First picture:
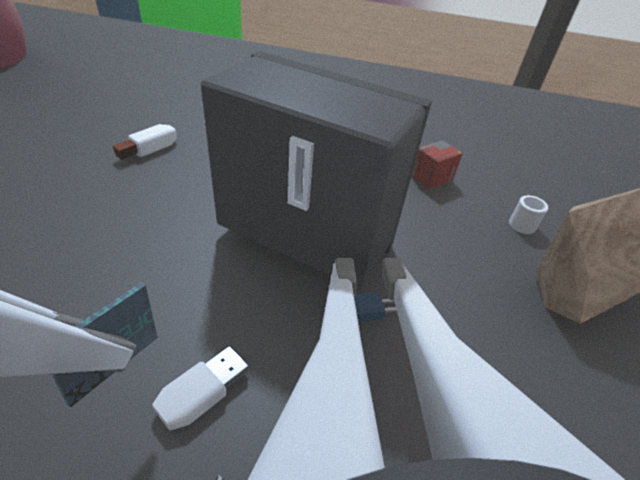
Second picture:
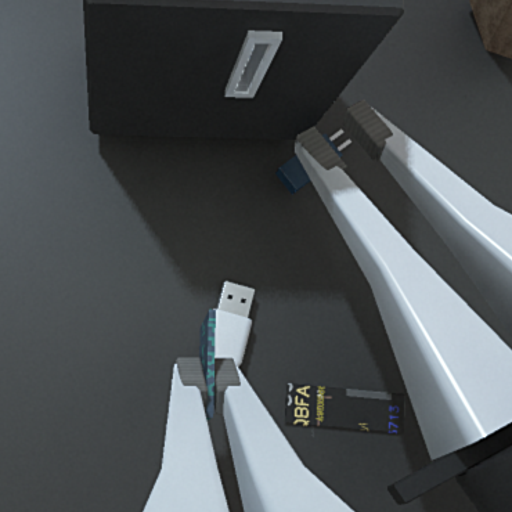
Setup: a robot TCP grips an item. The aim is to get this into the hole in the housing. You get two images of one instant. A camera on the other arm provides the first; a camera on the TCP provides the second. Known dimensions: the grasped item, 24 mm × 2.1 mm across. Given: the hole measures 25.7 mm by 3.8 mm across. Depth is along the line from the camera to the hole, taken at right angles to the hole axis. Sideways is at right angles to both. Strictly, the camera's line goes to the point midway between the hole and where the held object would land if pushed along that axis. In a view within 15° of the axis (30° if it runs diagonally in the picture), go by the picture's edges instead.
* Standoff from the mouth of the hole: 0.0738 m
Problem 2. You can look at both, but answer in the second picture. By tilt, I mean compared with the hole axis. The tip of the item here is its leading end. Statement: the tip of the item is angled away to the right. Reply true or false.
true
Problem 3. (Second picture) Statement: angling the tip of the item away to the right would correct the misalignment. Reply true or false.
false
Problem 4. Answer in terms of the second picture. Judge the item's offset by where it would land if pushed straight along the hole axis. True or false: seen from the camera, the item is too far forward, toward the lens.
False
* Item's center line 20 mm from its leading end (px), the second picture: [205, 381]
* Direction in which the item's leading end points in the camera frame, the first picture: [0.52, -0.48, 0.71]
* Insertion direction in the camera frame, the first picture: [0.48, -0.58, 0.66]
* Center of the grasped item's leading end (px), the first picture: [150, 311]
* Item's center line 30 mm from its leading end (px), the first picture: [62, 375]
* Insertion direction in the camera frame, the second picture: [0.00, -1.00, 0.09]
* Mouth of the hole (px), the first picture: [298, 176]
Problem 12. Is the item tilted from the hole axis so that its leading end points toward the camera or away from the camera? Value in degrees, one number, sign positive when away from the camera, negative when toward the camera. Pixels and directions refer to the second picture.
6
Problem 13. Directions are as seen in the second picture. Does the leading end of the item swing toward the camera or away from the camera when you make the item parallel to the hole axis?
Toward
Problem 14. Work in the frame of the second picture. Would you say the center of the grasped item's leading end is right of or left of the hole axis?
Left
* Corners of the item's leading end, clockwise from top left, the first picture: [141, 282], [146, 284], [158, 337], [154, 334]
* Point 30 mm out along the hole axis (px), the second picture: [252, 166]
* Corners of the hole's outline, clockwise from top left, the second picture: [256, 44], [269, 45], [246, 93], [235, 92]
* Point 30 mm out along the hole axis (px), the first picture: [255, 215]
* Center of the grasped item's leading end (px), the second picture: [207, 318]
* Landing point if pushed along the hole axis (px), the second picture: [205, 96]
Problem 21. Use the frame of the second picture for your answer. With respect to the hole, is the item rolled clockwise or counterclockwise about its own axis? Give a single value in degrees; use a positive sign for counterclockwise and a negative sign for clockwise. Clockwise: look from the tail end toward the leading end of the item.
4
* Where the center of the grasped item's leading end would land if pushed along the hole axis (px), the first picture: [274, 197]
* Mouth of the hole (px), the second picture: [251, 70]
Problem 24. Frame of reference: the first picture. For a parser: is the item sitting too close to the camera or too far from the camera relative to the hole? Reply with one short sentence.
It is too far from the camera.
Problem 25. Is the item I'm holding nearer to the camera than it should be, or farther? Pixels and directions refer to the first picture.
It's farther than it should be.
